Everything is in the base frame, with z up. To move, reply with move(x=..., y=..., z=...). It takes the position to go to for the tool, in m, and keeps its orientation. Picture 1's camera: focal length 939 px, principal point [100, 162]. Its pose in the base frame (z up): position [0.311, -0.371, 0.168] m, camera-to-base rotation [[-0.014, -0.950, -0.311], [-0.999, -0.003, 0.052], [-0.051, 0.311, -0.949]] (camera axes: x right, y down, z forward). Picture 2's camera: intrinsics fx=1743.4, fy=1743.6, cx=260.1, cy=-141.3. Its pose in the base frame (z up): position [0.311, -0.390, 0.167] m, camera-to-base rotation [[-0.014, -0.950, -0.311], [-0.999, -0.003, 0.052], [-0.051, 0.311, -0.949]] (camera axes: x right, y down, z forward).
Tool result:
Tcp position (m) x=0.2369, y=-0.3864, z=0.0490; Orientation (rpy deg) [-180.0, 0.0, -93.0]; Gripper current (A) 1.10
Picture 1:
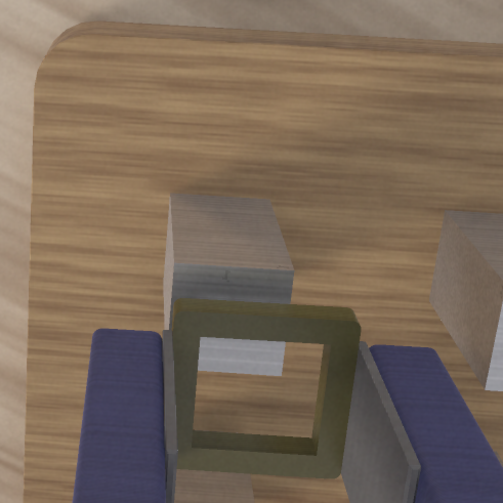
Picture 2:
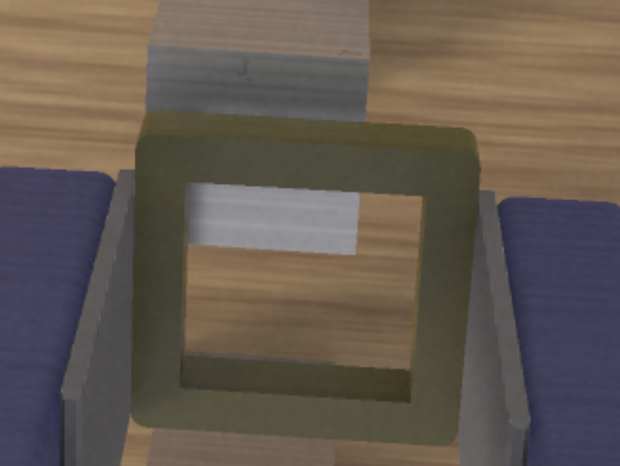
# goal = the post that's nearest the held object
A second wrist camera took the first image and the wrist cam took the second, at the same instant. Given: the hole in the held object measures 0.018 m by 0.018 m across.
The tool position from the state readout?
x=0.2369, y=-0.3864, z=0.0490
